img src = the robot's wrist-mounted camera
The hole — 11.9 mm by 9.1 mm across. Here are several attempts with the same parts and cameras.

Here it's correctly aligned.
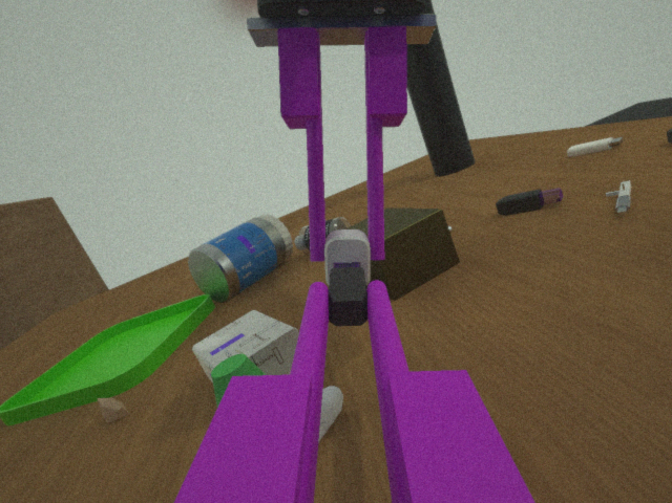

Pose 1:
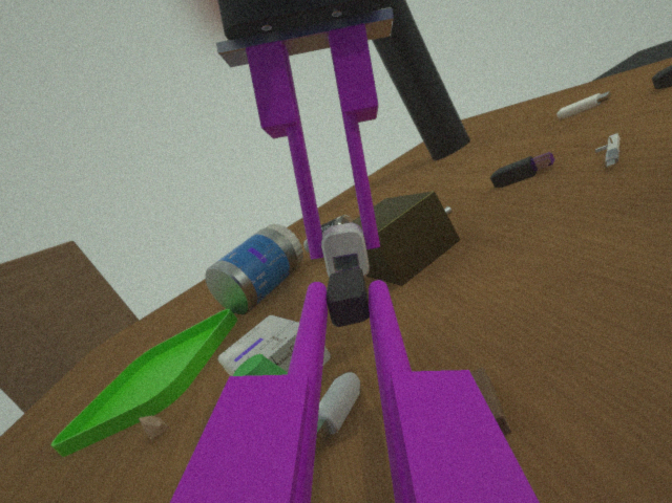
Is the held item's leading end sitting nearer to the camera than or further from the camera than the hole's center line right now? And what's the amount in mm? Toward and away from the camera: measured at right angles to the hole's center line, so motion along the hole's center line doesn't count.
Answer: further, 2.9 mm
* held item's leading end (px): (348, 275)
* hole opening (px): (346, 262)
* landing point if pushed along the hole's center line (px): (348, 267)

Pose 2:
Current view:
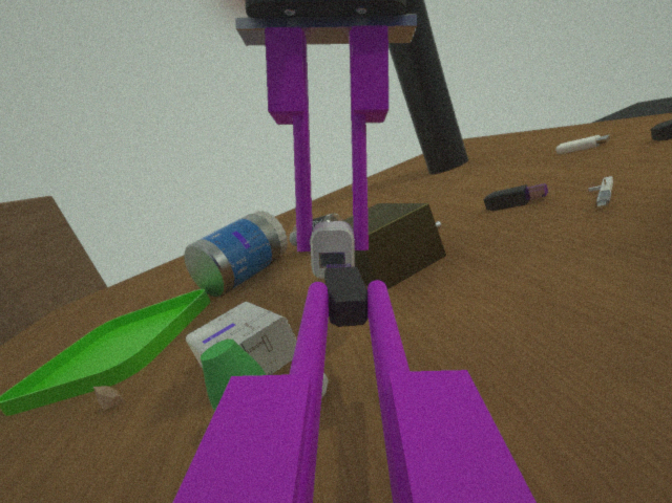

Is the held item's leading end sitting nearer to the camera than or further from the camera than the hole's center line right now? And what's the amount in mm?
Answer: further, 1.9 mm
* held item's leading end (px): (338, 270)
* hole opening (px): (332, 260)
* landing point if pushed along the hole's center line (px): (338, 263)

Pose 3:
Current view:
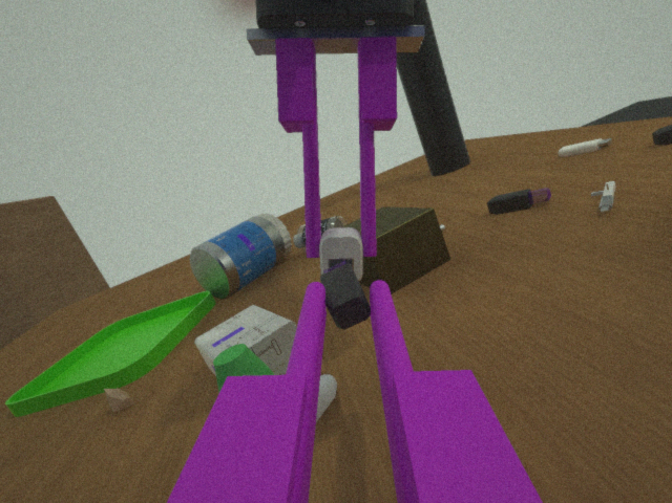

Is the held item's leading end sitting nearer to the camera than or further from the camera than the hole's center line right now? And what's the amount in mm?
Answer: nearer, 1.8 mm
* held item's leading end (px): (336, 271)
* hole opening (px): (340, 266)
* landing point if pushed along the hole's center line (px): (337, 262)

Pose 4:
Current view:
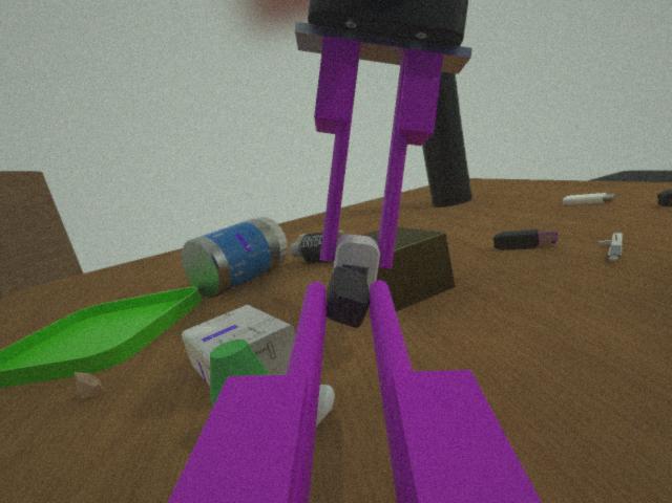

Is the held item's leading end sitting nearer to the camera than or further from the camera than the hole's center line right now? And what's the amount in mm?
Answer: nearer, 1.1 mm
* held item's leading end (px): (345, 274)
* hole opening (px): (354, 273)
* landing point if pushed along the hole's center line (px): (345, 272)
